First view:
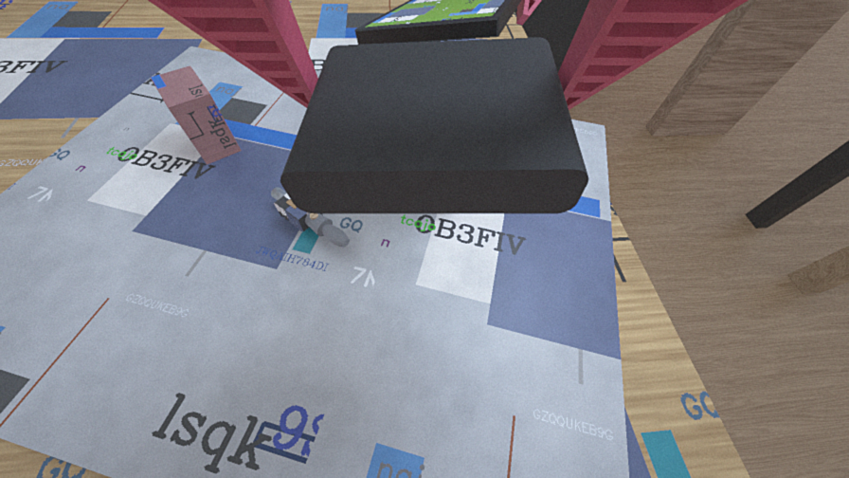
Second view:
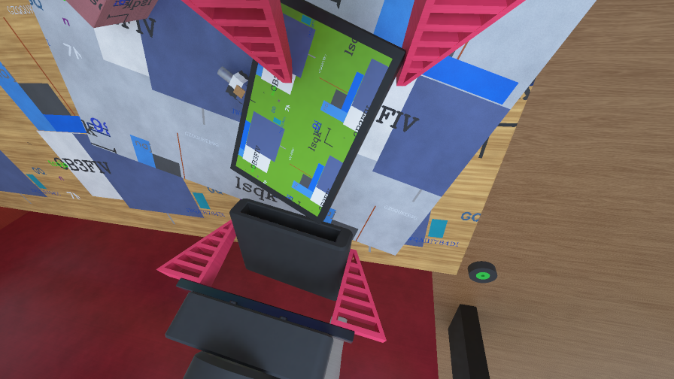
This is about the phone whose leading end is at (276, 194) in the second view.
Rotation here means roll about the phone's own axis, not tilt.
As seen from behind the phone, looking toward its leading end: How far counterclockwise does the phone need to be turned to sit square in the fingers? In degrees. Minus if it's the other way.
22
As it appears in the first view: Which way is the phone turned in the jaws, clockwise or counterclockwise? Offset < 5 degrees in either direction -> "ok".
Counterclockwise
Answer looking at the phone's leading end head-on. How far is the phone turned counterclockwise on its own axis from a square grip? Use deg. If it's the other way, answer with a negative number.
22
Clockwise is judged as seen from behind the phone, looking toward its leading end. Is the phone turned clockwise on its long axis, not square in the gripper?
Yes
